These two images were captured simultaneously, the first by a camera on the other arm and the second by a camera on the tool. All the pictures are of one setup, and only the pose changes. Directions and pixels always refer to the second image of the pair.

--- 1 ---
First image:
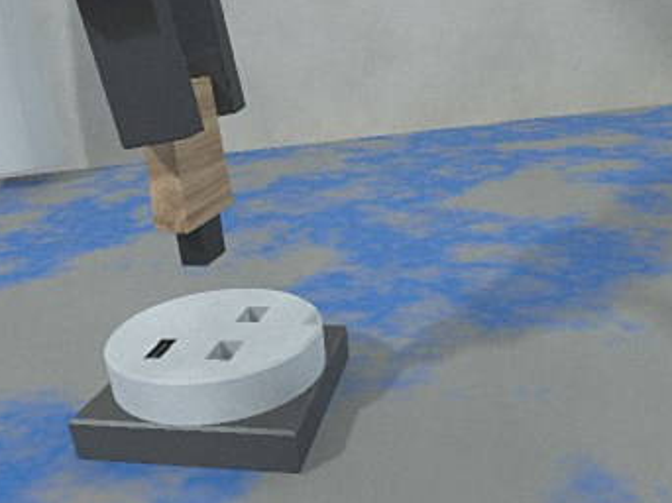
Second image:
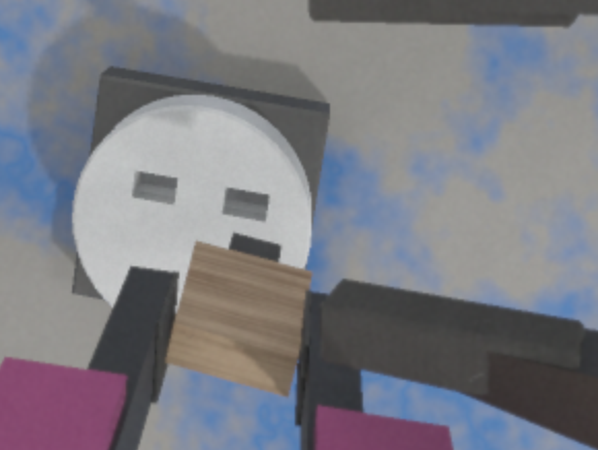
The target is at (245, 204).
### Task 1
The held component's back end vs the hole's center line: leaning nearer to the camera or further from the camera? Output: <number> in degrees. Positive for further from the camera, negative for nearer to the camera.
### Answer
1

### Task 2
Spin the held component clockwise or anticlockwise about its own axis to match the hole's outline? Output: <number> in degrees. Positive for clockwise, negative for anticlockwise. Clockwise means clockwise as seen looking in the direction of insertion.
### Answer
-4

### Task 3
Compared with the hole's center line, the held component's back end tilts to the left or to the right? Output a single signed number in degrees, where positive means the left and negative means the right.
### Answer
1

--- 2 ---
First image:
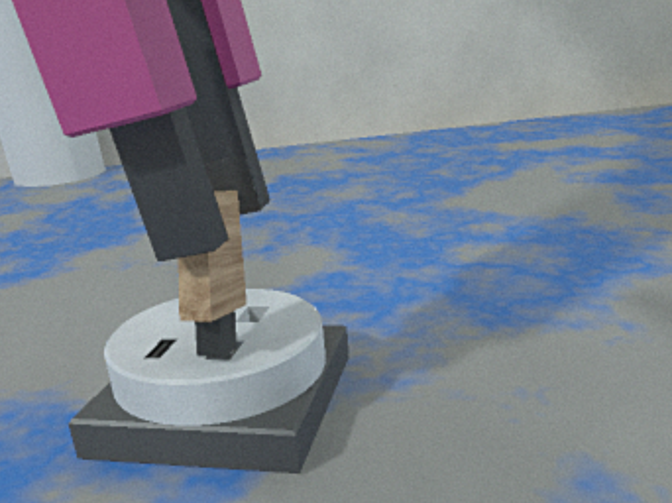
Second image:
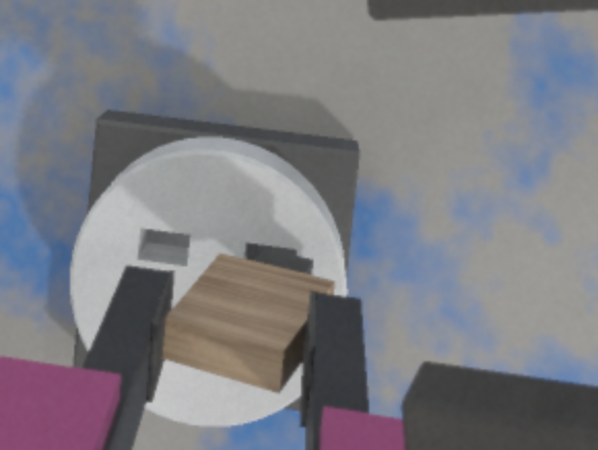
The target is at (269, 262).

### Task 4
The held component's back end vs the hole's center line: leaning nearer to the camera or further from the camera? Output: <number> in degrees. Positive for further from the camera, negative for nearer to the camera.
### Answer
0

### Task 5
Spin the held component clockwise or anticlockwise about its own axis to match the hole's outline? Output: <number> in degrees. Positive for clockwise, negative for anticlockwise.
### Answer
0

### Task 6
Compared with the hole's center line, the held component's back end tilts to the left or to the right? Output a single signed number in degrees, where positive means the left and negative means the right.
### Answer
14

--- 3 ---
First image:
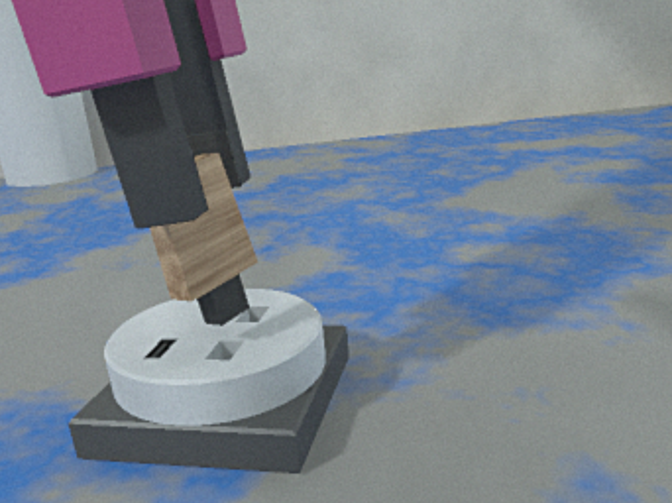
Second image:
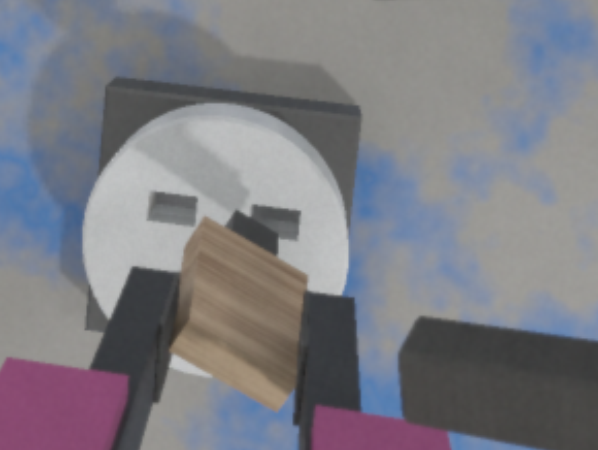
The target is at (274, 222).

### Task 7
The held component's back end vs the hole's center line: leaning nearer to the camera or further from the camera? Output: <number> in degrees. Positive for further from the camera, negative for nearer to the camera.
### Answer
9

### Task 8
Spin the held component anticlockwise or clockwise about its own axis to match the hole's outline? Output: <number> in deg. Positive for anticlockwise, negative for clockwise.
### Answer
26

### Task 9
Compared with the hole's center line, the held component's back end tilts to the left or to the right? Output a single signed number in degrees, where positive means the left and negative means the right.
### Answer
-2

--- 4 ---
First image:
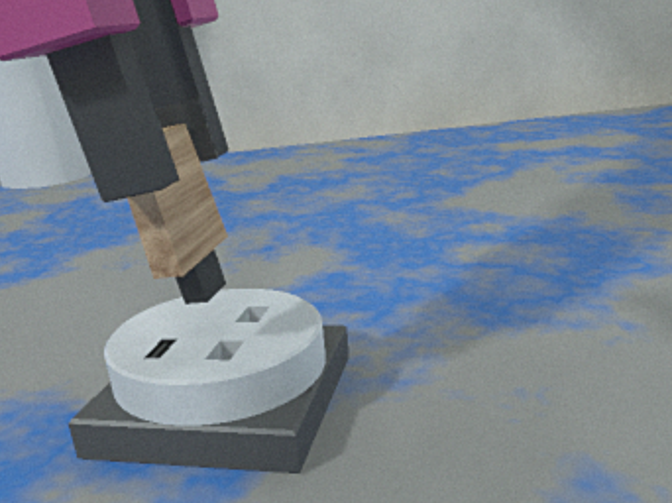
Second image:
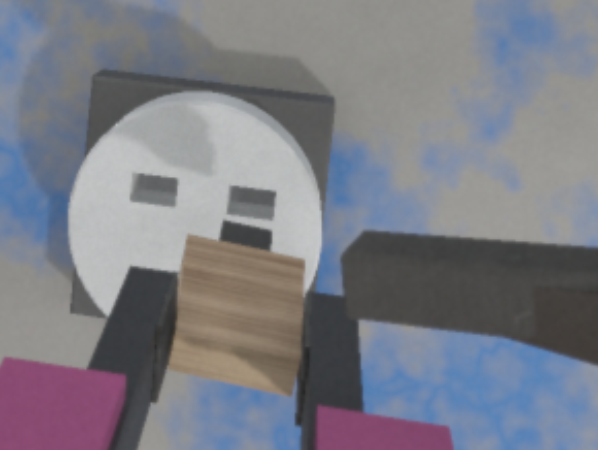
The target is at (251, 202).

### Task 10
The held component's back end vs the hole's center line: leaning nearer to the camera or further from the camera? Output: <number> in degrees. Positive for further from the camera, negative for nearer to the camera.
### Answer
9

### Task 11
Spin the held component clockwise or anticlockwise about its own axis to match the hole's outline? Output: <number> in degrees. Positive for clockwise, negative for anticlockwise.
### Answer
-6

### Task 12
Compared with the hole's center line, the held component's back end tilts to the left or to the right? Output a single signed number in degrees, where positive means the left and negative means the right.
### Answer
-4

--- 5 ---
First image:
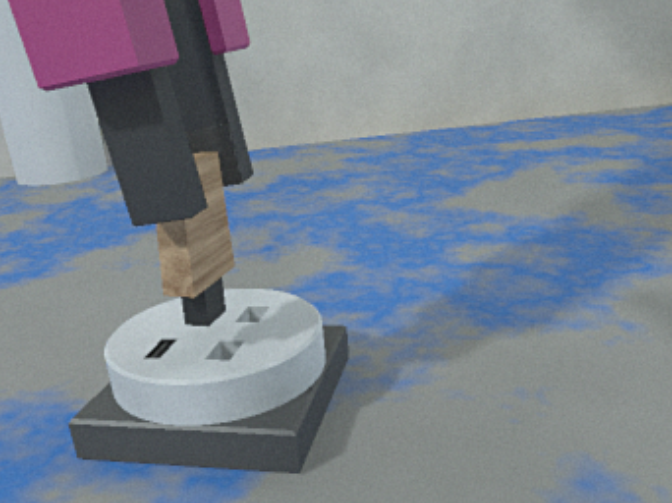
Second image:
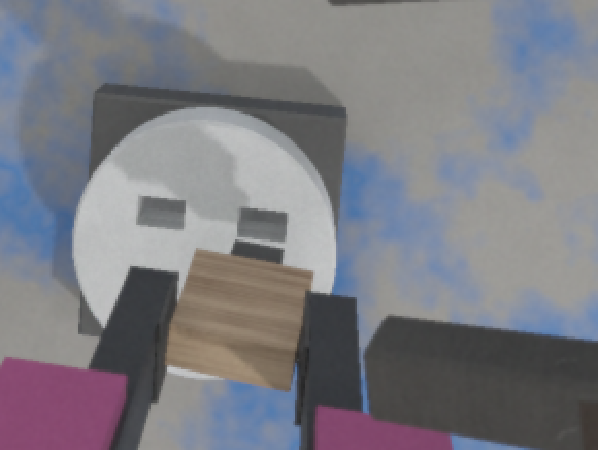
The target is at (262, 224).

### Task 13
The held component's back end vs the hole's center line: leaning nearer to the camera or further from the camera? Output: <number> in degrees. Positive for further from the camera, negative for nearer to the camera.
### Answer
-1

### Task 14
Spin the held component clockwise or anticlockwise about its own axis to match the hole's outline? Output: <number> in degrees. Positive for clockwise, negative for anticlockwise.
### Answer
-3

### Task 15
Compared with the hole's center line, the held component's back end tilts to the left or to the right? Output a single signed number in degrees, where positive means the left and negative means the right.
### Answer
3

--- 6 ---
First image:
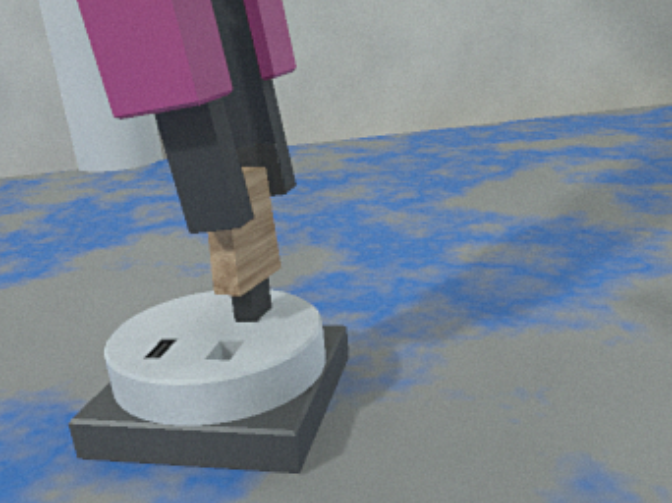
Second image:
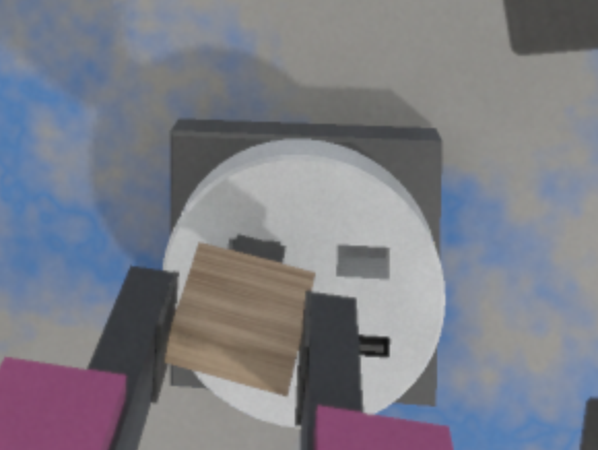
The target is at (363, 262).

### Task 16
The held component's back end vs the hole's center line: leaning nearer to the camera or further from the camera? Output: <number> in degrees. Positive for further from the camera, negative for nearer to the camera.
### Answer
0

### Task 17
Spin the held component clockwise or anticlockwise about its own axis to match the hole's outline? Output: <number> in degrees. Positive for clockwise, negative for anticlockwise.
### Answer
-11

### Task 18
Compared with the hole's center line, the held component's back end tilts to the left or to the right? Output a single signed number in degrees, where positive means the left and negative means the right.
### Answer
2
